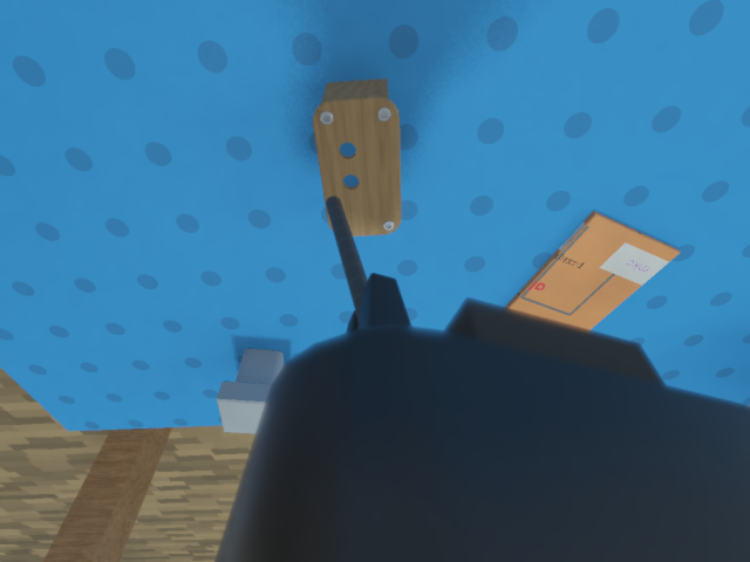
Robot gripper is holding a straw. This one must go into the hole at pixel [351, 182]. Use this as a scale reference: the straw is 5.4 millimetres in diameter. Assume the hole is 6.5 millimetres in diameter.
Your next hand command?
Swing the straw's back end 12° to the left and 4° further from the camera, pivoting on its leading end. Shift the straw 5.7 mm to the right and 1.3 mm further from the camera. Then slide it straight in.
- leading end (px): [333, 203]
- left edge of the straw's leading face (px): [325, 202]
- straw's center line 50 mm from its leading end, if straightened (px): [320, 300]
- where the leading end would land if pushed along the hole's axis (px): [336, 177]
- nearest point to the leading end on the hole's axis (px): [349, 208]
